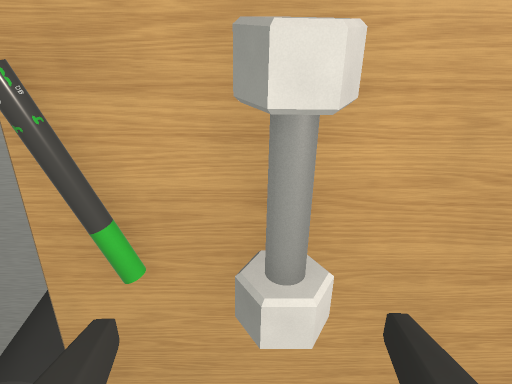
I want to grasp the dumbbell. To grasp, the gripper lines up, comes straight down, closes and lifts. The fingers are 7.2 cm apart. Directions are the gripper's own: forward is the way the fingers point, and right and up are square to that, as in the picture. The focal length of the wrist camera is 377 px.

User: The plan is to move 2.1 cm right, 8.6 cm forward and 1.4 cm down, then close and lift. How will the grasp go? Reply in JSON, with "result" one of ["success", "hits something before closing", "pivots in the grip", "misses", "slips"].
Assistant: {"result": "misses"}

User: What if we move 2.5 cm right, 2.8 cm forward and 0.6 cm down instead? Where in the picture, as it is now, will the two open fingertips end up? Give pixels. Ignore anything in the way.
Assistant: [220, 279] and [428, 275]

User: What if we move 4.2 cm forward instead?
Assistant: [152, 242] and [347, 239]

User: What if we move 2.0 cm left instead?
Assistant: [43, 331] and [312, 326]

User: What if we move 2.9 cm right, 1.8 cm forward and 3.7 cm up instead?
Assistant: [224, 173] and [487, 170]
